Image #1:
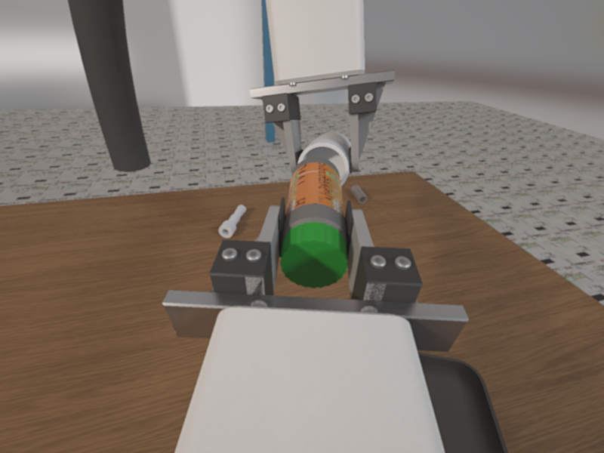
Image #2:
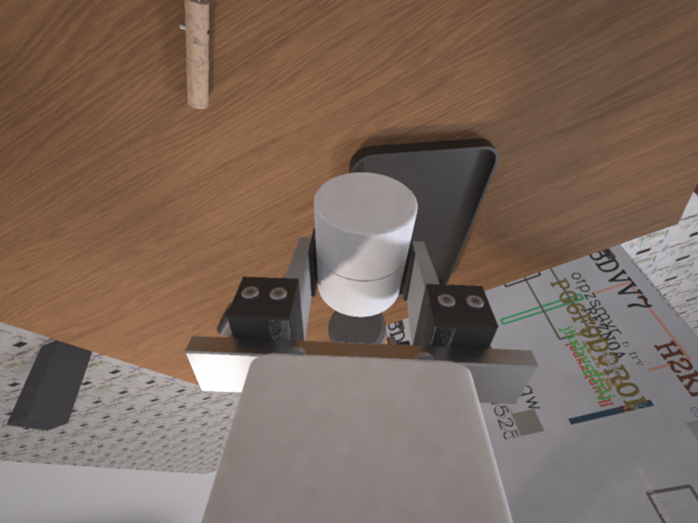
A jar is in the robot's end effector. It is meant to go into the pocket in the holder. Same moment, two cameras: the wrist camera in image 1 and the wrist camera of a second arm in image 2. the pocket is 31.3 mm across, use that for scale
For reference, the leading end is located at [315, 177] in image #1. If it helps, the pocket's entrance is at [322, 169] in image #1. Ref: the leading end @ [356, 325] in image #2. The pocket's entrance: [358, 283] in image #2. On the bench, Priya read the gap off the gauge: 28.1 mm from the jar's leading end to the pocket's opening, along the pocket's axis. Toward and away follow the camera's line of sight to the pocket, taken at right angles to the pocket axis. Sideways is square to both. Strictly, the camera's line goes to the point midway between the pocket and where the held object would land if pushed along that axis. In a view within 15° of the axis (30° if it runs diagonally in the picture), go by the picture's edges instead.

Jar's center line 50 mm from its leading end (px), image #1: [314, 229]
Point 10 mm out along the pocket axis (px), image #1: [320, 173]
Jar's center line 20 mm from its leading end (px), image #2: [360, 339]
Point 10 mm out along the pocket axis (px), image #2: [357, 297]
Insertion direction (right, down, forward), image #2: [0.03, -0.69, -0.72]
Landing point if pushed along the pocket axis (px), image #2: [359, 288]
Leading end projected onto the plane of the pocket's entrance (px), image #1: [322, 164]
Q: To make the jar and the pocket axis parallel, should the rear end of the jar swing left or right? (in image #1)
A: Left
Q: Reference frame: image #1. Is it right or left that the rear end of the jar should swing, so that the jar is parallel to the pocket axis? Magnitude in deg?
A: Left, 12.9°
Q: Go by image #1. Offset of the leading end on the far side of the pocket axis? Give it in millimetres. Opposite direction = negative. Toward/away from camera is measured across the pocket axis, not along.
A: -3
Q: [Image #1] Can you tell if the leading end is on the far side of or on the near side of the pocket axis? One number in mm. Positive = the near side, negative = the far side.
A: 3
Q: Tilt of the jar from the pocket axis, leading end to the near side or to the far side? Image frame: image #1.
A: Near side
